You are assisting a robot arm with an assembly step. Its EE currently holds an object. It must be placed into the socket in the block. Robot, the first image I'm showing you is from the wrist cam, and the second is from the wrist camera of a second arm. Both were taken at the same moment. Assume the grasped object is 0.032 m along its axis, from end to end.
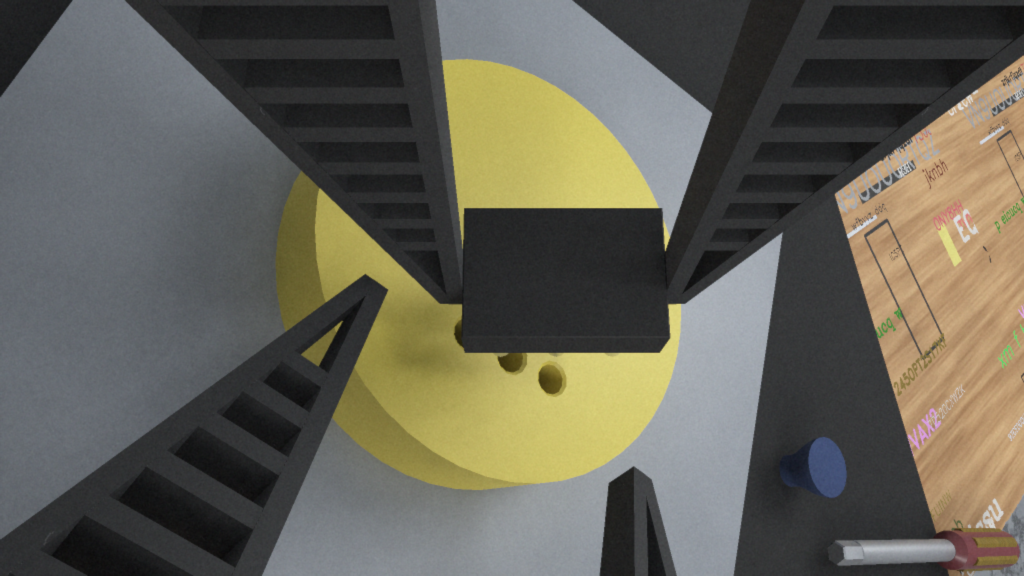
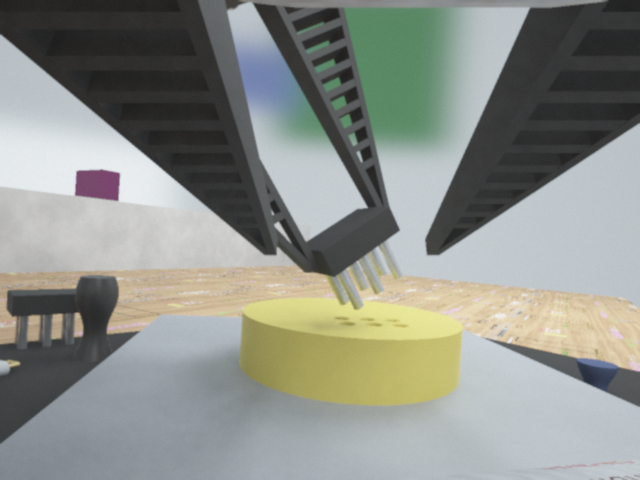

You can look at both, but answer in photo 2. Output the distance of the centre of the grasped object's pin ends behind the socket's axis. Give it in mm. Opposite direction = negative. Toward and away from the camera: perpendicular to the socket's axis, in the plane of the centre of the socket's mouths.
0.0
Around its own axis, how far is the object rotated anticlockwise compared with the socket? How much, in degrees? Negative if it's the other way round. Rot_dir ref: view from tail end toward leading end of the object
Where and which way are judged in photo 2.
18.7
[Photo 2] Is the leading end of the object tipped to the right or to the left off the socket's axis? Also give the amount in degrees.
27.6° right
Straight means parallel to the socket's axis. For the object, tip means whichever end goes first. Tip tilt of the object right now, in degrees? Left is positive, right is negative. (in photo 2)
-27.6°
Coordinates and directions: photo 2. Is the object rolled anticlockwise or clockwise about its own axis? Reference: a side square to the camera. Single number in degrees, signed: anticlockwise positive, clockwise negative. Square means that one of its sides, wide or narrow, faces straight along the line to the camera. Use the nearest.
26.7
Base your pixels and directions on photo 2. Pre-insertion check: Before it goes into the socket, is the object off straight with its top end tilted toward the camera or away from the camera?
Its top end is tilted 20.7° toward the camera.
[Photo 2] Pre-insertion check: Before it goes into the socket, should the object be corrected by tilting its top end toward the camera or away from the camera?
Its top end should be tilted 20.7° away from the camera.
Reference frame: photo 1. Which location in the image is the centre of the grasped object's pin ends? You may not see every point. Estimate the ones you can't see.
(555, 319)
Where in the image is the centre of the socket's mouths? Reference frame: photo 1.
(518, 333)
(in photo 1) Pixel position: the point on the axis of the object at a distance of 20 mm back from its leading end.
(560, 290)
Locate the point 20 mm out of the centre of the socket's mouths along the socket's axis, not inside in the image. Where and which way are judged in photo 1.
(572, 313)
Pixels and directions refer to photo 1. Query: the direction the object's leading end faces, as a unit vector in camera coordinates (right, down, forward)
[0.00, 0.31, 0.95]
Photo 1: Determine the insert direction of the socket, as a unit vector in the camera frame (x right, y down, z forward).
[-0.56, 0.25, 0.79]
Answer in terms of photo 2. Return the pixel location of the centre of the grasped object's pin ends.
(371, 289)
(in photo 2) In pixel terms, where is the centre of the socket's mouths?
(369, 321)
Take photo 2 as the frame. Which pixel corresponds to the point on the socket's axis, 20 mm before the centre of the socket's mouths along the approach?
(372, 277)
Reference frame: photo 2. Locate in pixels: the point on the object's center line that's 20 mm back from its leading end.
(352, 251)
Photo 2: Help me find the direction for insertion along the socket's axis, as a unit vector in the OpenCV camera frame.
[-0.07, 1.00, 0.01]
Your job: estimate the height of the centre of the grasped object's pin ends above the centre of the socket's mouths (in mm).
14.4
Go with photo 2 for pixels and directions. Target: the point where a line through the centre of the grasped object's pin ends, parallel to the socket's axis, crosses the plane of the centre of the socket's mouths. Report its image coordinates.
(369, 321)
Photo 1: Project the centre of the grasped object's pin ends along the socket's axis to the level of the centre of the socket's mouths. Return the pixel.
(518, 333)
